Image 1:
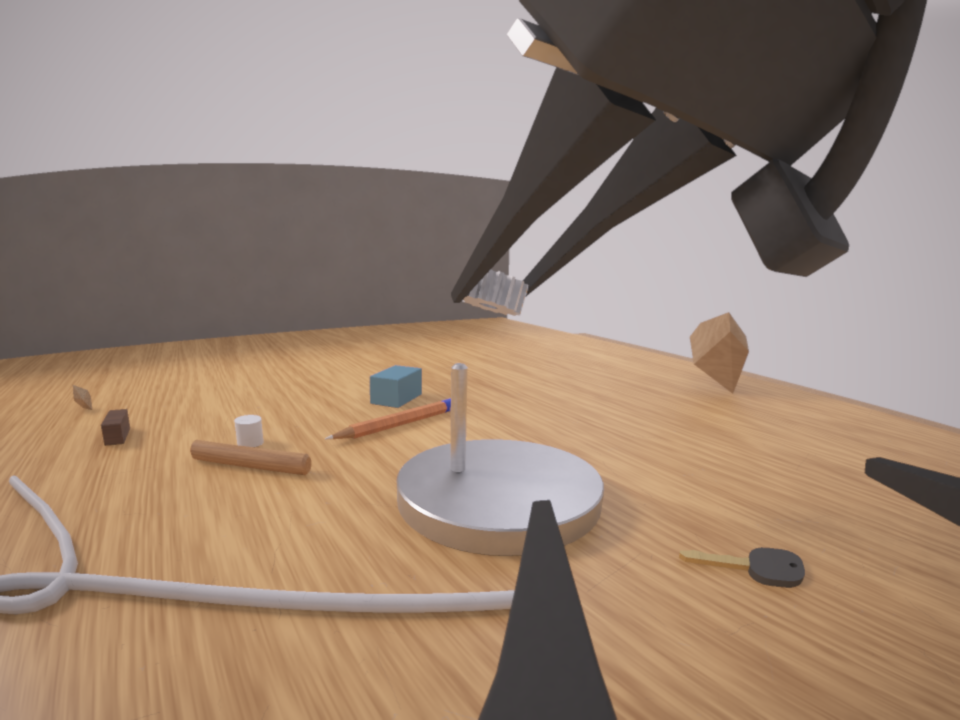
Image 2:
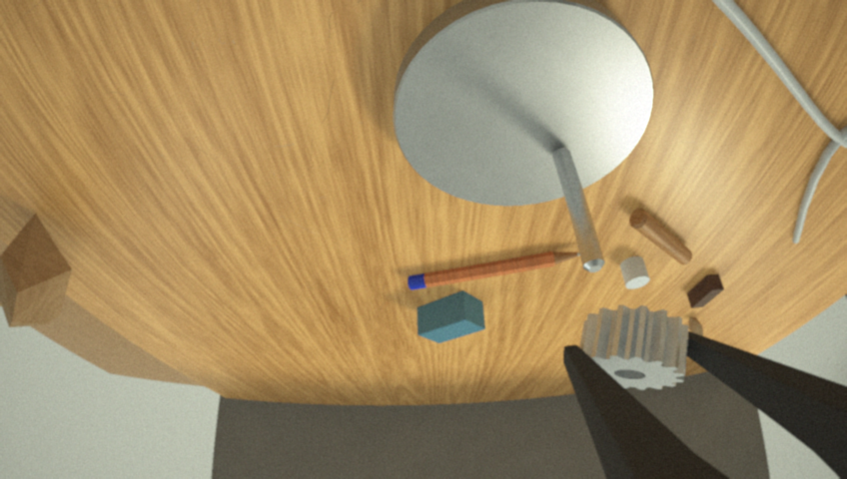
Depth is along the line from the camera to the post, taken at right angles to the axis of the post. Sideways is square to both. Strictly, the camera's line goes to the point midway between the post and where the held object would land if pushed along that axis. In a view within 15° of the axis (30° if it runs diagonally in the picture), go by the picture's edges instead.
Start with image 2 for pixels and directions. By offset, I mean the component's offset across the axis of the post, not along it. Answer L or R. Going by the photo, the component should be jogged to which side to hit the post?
L
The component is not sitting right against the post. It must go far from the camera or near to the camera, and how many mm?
Far from the camera, by 19.1 mm.
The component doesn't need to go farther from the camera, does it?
Yes, it does.
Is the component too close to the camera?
Yes.
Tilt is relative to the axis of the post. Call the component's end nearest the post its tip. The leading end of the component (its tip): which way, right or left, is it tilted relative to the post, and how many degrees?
Right, 19.5°
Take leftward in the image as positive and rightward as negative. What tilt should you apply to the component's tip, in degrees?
19.5°
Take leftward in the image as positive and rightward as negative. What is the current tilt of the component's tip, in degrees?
-19.5°
